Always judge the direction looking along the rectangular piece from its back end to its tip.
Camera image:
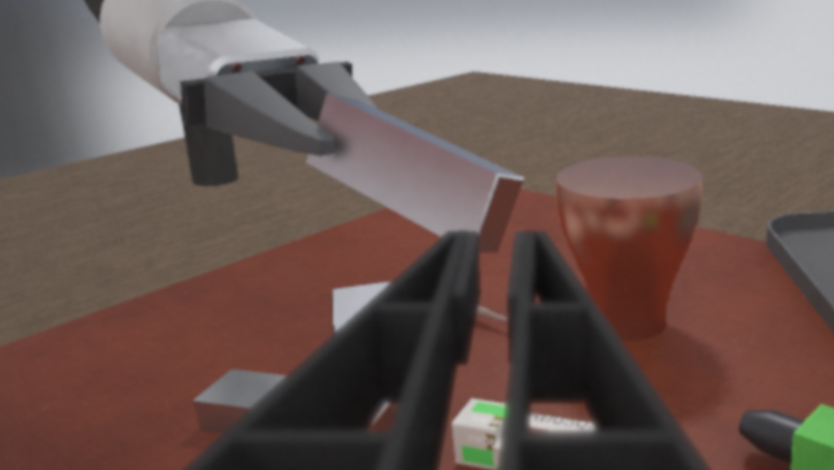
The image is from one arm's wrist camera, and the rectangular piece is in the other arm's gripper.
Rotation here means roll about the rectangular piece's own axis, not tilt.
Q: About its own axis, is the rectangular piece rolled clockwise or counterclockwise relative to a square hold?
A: counterclockwise
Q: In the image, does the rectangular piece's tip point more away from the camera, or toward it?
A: toward
